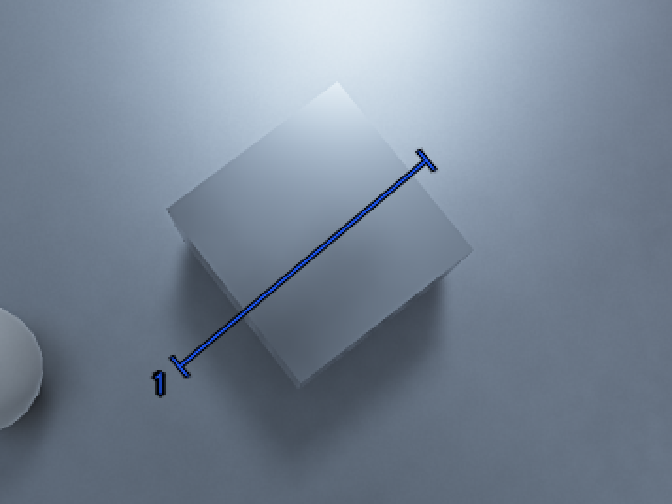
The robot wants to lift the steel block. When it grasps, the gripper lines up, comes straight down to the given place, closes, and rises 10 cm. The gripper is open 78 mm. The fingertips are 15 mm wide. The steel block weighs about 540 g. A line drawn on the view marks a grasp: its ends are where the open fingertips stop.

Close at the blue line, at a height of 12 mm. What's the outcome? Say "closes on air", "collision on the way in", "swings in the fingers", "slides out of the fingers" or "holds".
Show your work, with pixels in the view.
Open fingertips: (179, 366) and (426, 160)
Way in: clear.
The fingers overlap it by 18 mm from their tips.
Width at the pads: 47 mm
Once gripped, the pads press on it head-on.
Weight: about 540 g
Center of mass: (316, 245), 1 mm horizontally from the middle of where it's gripped
The pads can hold that.
Answer: holds
